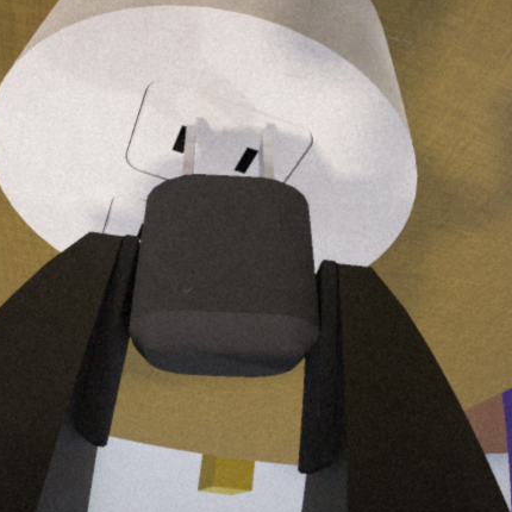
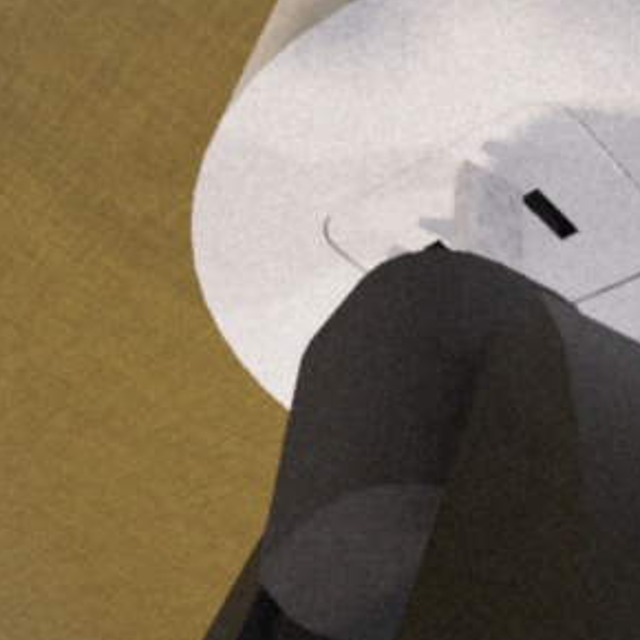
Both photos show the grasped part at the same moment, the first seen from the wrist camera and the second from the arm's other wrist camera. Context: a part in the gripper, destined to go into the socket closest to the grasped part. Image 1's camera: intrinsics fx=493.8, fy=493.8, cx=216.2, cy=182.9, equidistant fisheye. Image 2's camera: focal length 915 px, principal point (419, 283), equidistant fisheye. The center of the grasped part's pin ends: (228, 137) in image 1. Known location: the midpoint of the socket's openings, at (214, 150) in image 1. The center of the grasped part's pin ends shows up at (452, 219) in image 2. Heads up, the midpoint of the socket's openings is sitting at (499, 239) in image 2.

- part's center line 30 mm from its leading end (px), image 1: (224, 296)
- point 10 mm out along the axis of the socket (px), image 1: (207, 191)
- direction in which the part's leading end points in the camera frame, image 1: [0.03, -0.77, 0.63]
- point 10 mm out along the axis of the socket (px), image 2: (490, 316)
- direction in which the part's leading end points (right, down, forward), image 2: [0.08, -0.72, 0.69]
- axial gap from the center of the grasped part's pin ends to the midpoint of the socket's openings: 3 mm
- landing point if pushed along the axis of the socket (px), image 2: (456, 195)
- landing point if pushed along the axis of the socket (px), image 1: (229, 125)
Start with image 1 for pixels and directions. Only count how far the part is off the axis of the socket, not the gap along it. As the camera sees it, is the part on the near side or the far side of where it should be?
the near side
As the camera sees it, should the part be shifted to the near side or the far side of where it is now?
the far side
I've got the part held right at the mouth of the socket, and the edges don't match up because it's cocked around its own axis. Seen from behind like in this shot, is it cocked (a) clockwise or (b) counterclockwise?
b
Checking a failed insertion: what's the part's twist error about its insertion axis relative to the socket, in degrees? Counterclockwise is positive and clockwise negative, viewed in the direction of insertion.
17°
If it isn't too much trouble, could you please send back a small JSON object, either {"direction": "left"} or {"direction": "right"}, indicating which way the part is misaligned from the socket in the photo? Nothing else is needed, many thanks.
{"direction": "right"}
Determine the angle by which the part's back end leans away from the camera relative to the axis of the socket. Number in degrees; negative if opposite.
1
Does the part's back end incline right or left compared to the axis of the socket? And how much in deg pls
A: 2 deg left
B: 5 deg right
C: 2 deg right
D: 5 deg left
B
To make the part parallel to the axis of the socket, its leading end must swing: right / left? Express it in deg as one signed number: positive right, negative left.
5
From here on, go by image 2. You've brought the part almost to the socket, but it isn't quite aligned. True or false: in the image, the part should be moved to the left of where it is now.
False
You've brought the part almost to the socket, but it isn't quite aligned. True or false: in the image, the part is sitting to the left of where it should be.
True
